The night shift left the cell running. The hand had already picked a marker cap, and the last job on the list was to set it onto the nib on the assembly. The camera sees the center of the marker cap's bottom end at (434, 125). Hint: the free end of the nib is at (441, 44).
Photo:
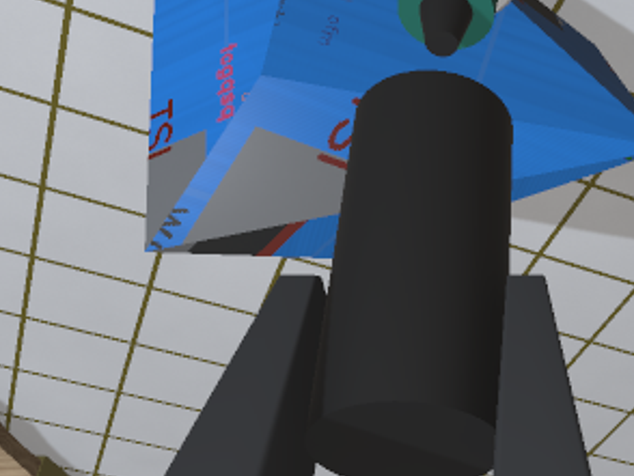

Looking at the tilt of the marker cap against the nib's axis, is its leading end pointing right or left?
left

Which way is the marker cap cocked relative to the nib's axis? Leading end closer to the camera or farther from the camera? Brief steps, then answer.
If it were straight, the marker cap would be seen about 44° from end-on
It's seen about 47° from end-on
Its rear end leans 47 - 44 = 3° farther from the camera, so its leading end points closer to the camera
Final answer: closer

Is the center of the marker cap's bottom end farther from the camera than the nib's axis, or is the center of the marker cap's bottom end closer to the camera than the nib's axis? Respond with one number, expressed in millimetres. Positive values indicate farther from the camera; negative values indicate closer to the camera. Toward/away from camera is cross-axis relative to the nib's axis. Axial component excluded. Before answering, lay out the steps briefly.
Leading end at (434, 125), nib at (441, 44)
Gap along the axis ≈ 12.2 mm
Pushed straight on, it lands at (443, 57)
Its miss has a component of 13.2 px farther from the camera
Scale that way ≈ 6.31 px/mm
Offset = 13.2 / 6.31 = 2.1 mm
Final answer: 2.1
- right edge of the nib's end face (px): (458, 46)
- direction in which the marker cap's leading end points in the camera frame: [-0.02, -0.79, 0.61]
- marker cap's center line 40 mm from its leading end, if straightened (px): (394, 430)
